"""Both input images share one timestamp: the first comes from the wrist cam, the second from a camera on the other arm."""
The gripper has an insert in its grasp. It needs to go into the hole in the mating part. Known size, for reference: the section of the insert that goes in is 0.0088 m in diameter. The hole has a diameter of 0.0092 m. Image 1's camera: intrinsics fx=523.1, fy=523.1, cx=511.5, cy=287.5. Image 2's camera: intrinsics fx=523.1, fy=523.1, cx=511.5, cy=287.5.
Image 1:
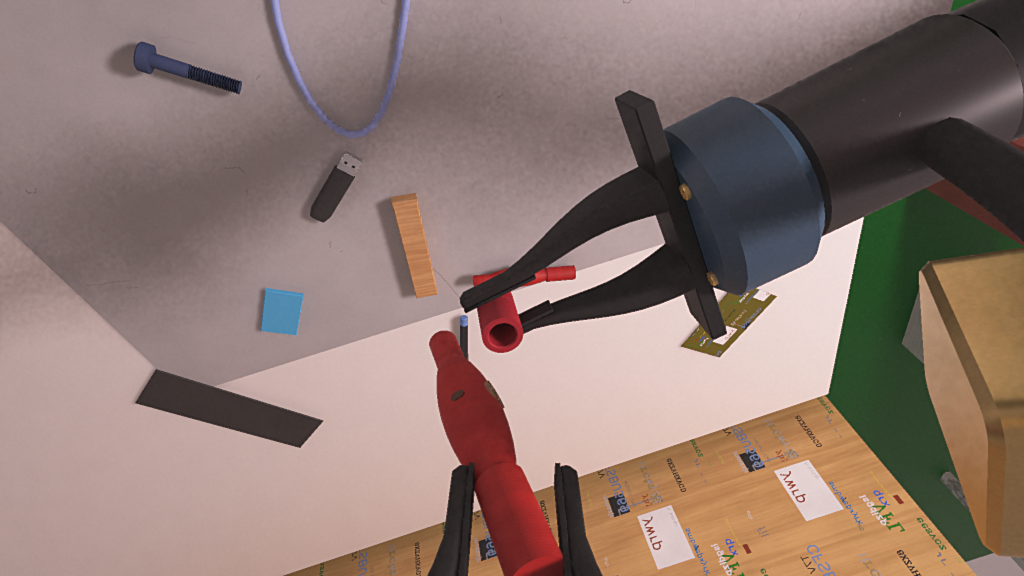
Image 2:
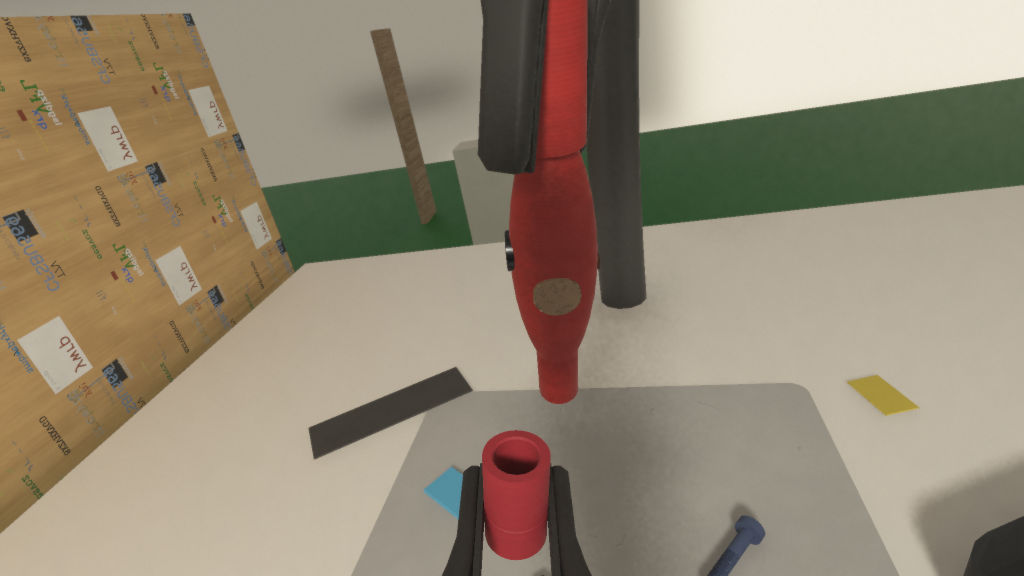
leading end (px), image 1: [442, 341]
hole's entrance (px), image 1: [502, 335]
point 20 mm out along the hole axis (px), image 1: [511, 373]
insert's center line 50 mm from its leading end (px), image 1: [488, 454]
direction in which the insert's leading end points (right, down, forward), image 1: [-0.33, -0.45, 0.83]
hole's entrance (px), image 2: [516, 454]
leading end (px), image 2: [558, 389]
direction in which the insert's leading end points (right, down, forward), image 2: [0.08, 0.78, 0.62]
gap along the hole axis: 2.5 mm
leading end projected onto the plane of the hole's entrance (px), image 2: [558, 397]
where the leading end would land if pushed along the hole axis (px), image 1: [442, 337]
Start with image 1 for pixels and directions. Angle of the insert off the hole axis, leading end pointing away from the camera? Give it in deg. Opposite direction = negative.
-1
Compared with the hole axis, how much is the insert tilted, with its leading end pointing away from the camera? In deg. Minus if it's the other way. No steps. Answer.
-1
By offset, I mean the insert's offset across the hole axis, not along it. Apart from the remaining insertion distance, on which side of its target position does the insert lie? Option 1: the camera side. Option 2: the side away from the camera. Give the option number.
1
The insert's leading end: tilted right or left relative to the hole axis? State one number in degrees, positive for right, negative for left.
-11
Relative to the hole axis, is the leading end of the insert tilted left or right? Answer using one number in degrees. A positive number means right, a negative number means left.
-11
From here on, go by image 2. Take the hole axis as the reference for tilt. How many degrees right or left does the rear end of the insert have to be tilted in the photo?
4° right.
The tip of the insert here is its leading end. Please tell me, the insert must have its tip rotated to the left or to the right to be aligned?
To the left.
